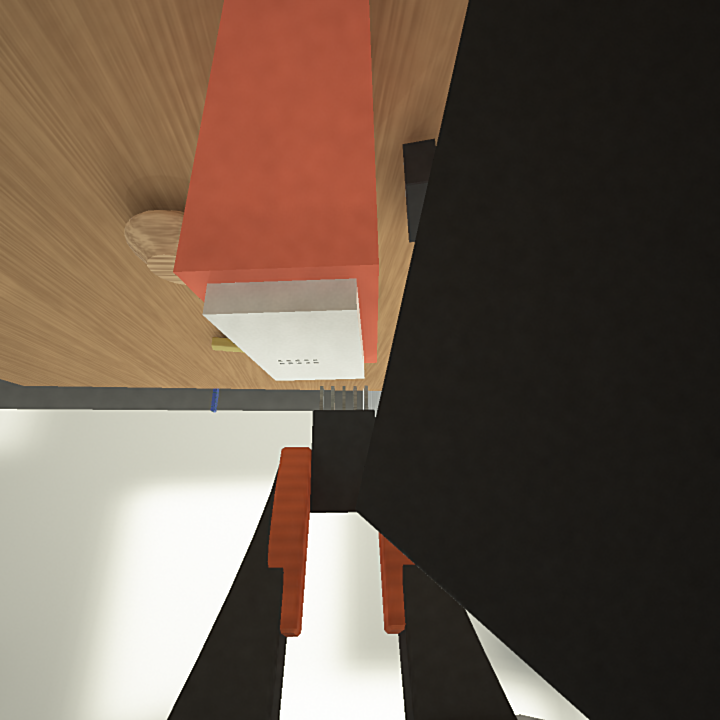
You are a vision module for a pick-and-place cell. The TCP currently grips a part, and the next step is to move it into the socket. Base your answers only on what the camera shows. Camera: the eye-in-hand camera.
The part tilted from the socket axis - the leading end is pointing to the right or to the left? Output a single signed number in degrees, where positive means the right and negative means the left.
0

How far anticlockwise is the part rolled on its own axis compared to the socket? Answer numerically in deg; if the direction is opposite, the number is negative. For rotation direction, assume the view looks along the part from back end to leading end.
-5

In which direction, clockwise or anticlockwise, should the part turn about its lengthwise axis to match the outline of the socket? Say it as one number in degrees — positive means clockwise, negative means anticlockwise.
-5

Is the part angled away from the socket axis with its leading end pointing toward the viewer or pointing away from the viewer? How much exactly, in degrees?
0 degrees

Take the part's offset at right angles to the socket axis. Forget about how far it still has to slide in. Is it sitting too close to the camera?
Yes

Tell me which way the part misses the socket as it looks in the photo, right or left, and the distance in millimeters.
Right, 12.0 millimeters

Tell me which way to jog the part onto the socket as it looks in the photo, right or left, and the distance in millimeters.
Left, 12.0 millimeters
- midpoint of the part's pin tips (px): (344, 387)
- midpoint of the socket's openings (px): (298, 361)
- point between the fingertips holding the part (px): (344, 455)
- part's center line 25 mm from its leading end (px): (344, 503)
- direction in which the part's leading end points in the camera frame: [-0.02, -0.95, 0.31]
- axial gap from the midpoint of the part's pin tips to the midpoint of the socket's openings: 11.8 mm
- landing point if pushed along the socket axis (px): (344, 340)
